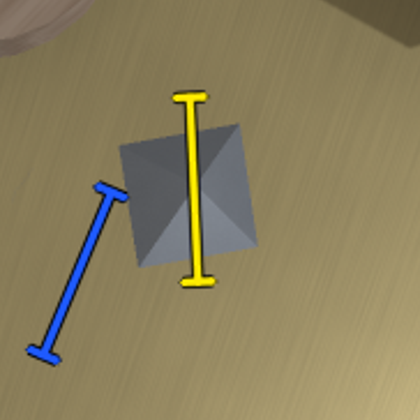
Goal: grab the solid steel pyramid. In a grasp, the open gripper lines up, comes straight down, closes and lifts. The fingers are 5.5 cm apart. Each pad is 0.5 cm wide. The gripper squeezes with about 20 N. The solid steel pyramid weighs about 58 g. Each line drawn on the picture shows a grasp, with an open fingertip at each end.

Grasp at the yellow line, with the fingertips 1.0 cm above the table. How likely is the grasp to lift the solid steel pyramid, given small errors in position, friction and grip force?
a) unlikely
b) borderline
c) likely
a
